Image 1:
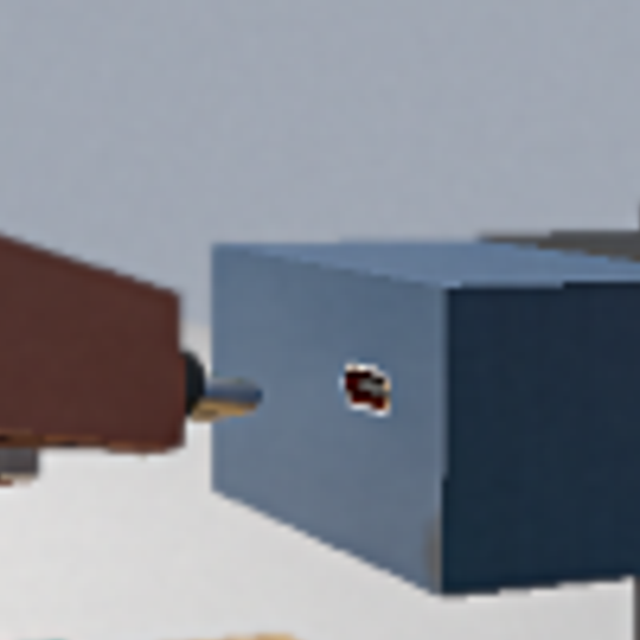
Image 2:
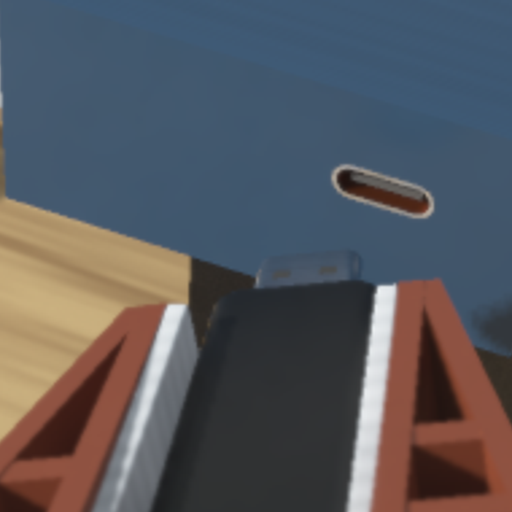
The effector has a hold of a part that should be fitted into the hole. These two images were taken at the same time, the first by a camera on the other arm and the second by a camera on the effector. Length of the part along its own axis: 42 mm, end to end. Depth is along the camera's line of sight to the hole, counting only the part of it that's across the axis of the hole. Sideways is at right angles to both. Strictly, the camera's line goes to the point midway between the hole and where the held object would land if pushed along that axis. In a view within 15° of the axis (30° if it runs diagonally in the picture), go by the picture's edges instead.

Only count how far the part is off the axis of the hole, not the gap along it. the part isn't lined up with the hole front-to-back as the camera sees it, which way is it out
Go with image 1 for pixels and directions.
back, away from the camera

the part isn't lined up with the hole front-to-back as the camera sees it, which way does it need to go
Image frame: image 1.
forward, toward the camera

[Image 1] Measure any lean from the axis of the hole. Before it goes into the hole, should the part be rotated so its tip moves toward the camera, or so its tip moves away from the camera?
It should be rotated so its tip moves toward the camera.

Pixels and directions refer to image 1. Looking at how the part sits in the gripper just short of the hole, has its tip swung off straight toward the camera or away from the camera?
Its tip has swung 17° away from the camera.

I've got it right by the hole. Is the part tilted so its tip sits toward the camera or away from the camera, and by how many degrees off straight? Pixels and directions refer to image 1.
Tip away from the camera, 17°

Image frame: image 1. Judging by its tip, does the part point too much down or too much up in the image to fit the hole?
down

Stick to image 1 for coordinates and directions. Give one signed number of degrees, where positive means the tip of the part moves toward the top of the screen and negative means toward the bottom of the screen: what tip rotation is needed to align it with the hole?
8

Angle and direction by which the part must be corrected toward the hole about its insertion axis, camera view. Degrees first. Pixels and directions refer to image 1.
16° clockwise

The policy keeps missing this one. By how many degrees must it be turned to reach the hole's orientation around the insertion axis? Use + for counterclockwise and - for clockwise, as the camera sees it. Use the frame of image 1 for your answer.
-16°

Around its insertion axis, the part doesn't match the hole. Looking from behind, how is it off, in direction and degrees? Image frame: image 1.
Counter-clockwise by 16°
